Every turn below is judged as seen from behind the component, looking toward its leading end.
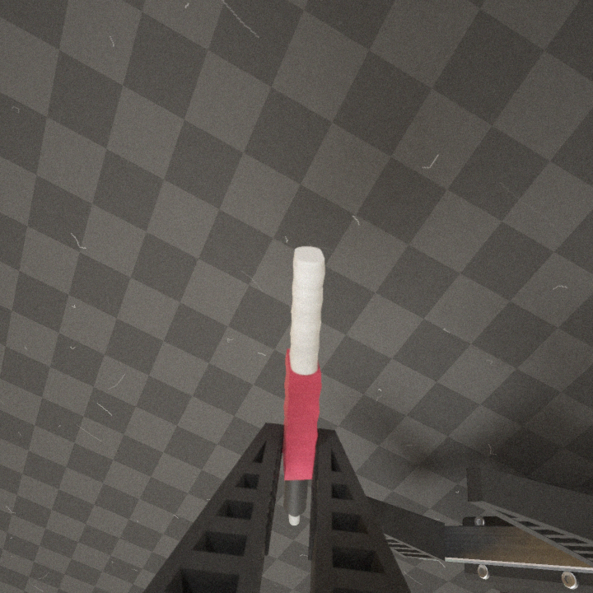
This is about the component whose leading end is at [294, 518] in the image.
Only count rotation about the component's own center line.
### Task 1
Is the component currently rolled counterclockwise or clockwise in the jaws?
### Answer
counterclockwise
